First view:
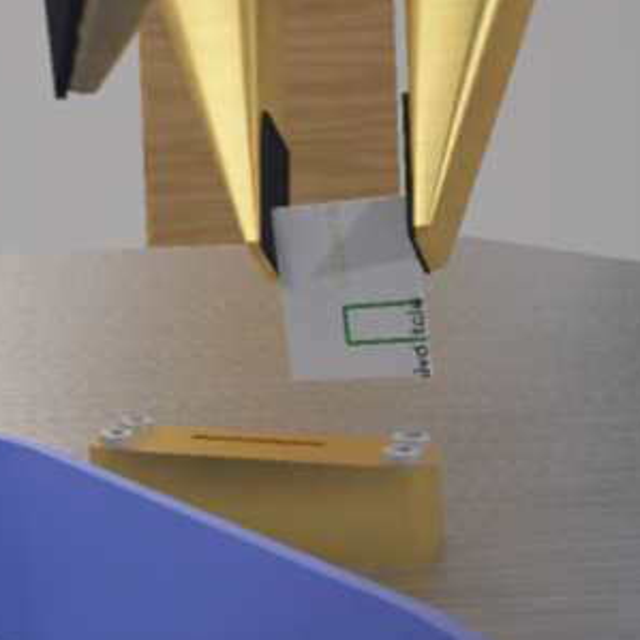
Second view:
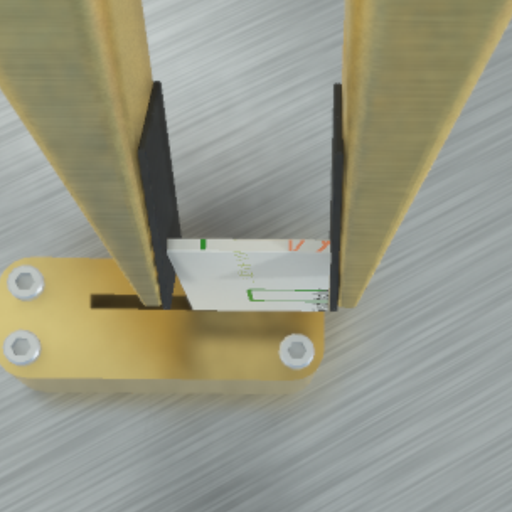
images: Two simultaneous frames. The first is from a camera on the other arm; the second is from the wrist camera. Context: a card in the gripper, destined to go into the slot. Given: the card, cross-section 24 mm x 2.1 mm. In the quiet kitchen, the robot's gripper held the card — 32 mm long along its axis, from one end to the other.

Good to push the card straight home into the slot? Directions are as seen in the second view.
Not yet. Tilt the card's upper end 5° right, pivoting on its bottom. Move the card 20 mm left and 3 mm up in the image. Then push it straight in.
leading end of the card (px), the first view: (361, 379)
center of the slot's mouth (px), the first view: (257, 440)
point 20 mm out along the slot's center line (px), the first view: (253, 334)
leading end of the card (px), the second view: (260, 305)
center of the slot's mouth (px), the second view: (155, 302)
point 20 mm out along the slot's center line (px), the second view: (146, 272)
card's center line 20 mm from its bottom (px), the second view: (253, 270)
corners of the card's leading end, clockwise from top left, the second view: (194, 299), (327, 300), (327, 311), (193, 310)
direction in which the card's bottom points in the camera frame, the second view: [0.00, 0.22, 0.98]
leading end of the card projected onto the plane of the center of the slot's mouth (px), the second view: (258, 322)
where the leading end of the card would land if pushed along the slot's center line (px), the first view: (363, 451)
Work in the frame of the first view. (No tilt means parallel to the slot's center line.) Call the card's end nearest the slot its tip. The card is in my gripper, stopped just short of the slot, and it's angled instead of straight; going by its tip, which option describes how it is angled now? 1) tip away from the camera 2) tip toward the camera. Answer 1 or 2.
2
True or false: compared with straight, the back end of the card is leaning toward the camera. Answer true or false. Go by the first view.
false
